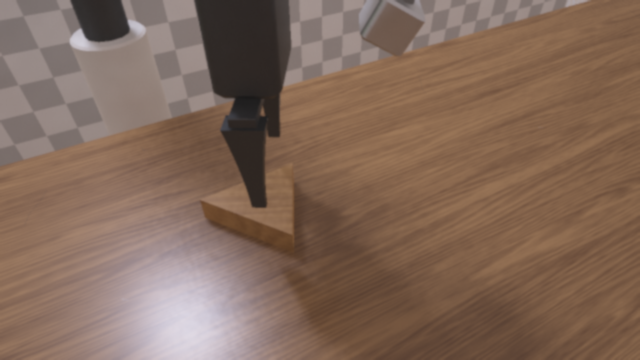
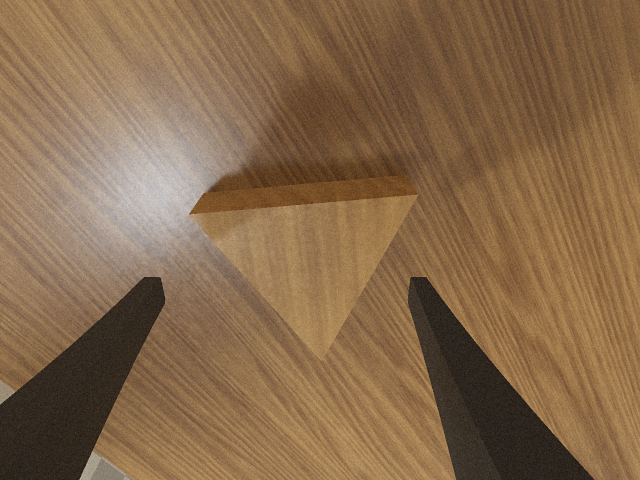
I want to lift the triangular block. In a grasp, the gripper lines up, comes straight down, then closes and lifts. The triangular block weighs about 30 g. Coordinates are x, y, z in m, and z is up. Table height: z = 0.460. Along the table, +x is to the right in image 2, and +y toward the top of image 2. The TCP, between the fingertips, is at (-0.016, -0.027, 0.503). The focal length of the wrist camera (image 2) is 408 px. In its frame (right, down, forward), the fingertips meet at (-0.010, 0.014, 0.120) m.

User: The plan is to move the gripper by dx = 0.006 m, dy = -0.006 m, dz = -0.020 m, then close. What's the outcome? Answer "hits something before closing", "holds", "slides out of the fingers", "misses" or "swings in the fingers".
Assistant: misses

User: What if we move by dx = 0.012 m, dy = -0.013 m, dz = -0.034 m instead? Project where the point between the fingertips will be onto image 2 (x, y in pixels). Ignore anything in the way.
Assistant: (324, 265)
